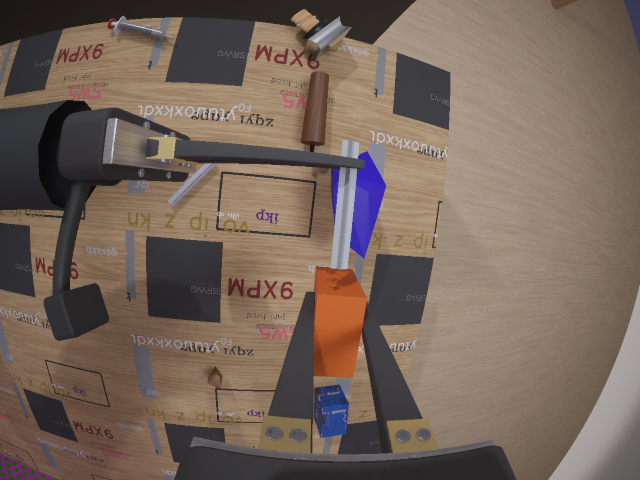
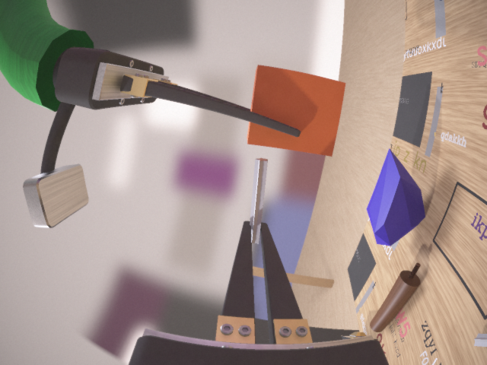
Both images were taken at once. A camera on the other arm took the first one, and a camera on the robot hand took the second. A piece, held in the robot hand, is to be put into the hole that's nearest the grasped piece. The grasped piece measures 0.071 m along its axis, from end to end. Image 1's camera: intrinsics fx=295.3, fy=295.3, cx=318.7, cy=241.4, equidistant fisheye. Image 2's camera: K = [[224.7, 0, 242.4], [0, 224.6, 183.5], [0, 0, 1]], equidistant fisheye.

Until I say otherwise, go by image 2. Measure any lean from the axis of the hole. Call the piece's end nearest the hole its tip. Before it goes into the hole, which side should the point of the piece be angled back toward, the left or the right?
It should be angled back toward the right.

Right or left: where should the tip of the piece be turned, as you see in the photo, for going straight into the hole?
right

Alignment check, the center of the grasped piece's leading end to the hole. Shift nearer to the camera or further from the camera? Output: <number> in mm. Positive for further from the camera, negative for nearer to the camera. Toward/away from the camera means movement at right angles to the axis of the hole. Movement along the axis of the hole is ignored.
-0.5

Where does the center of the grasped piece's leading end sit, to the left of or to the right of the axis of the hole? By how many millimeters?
2.0 mm left

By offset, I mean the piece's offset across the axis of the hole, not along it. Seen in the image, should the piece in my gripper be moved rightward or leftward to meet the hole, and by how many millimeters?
Rightward, 2.0 mm

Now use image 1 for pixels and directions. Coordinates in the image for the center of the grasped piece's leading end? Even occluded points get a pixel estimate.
(338, 268)

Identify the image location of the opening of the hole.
(334, 287)

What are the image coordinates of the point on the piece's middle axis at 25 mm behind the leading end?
(342, 223)

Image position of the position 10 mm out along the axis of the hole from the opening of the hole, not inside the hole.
(336, 270)

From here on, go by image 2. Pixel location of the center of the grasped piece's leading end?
(262, 159)

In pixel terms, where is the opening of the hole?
(267, 144)

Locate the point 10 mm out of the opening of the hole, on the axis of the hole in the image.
(265, 157)

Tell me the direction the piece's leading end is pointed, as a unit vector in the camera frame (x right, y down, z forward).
[0.06, -0.93, -0.36]

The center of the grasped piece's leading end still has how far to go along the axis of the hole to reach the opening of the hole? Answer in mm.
11.6 mm

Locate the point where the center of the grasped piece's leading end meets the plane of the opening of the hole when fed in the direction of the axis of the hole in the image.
(264, 143)

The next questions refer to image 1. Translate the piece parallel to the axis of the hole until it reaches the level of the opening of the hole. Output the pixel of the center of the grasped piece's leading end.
(335, 288)
